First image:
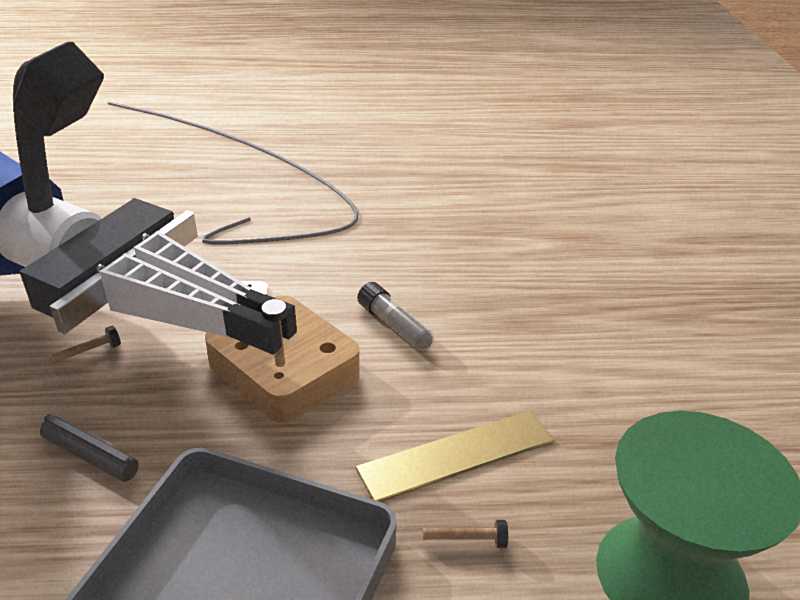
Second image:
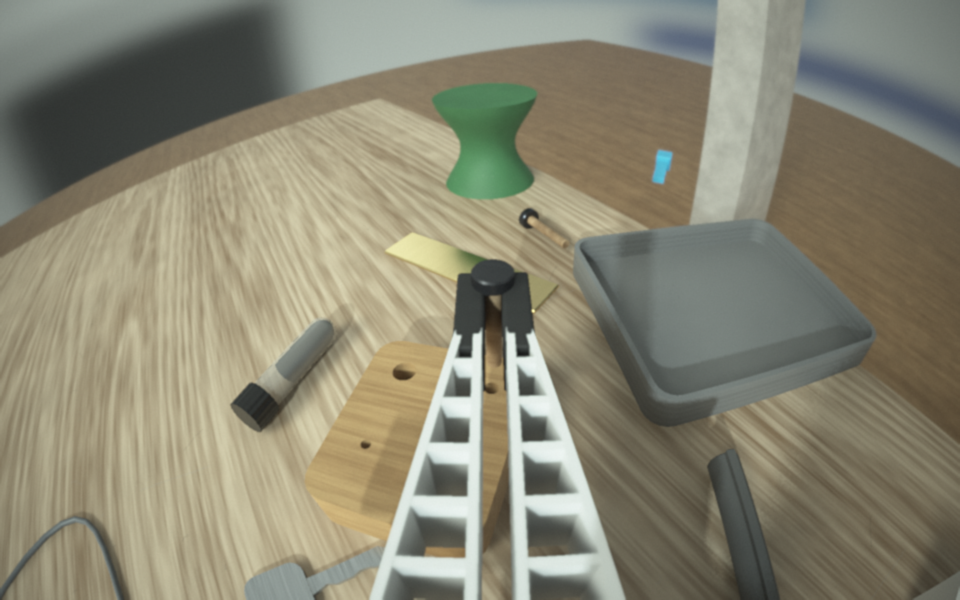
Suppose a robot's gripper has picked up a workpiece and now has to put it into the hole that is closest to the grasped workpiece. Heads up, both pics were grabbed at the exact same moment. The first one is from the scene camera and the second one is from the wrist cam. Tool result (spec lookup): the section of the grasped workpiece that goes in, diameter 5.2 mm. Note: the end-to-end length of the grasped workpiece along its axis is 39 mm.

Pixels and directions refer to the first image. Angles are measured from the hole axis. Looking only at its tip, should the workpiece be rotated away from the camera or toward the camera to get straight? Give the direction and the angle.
Toward the camera, 2°
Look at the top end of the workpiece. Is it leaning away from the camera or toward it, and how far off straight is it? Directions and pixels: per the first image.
Toward the camera, 2 degrees
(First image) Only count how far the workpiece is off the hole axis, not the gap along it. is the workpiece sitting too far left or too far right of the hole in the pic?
too far right
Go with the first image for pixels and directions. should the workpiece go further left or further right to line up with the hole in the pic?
further left
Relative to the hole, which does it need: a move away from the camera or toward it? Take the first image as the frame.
away
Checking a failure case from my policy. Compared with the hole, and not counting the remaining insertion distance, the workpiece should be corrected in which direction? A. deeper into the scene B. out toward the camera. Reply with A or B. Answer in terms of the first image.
A
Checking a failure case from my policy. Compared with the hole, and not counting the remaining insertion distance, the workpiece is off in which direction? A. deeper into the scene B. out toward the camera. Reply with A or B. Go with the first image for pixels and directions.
B
